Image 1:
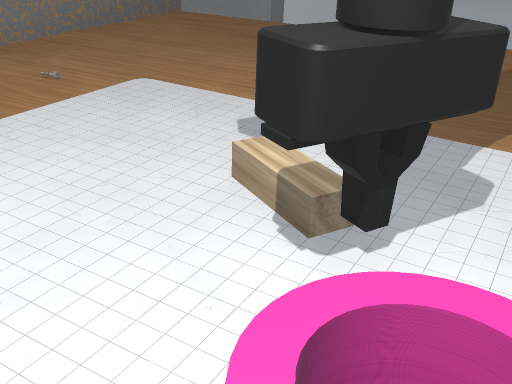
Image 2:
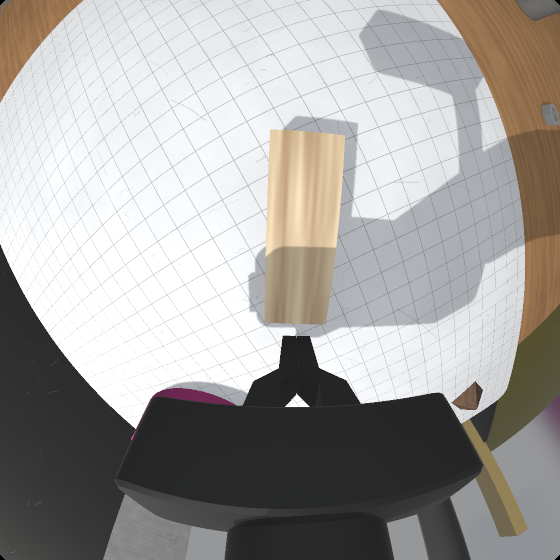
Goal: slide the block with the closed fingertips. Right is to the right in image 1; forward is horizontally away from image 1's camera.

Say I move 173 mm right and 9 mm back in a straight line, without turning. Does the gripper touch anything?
No
